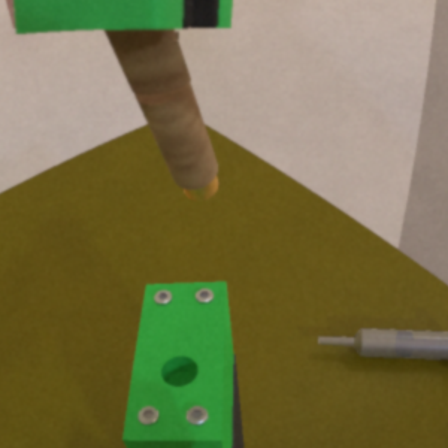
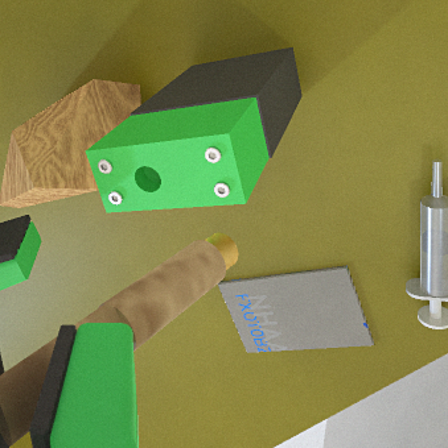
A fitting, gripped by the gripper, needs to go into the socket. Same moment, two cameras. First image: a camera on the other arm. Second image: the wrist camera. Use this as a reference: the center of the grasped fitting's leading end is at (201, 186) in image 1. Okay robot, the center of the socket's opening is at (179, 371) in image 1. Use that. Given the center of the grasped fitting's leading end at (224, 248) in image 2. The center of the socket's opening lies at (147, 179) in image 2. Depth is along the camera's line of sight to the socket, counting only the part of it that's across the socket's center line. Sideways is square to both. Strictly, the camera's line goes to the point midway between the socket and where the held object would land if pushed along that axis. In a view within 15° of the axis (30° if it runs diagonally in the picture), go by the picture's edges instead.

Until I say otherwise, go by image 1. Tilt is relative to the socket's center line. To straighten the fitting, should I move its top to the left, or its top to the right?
Top to the right
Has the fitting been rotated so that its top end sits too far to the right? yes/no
no
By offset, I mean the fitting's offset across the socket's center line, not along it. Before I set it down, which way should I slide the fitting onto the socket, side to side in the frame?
Left
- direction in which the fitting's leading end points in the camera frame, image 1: [0.18, 0.36, 0.91]
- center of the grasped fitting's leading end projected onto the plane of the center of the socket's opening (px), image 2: (253, 191)
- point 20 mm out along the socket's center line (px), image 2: (115, 214)
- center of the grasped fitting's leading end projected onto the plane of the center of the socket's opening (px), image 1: (212, 274)
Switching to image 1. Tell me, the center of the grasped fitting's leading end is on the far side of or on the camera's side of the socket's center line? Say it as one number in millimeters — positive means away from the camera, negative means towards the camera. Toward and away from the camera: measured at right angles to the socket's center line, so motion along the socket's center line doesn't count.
28
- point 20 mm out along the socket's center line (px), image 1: (165, 312)
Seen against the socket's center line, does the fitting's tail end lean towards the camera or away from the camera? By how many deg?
18° towards
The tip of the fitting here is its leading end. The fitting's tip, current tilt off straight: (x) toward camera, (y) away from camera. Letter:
y
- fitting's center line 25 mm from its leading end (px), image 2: (145, 306)
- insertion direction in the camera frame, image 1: [0.07, 0.65, 0.75]
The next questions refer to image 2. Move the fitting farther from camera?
Yes
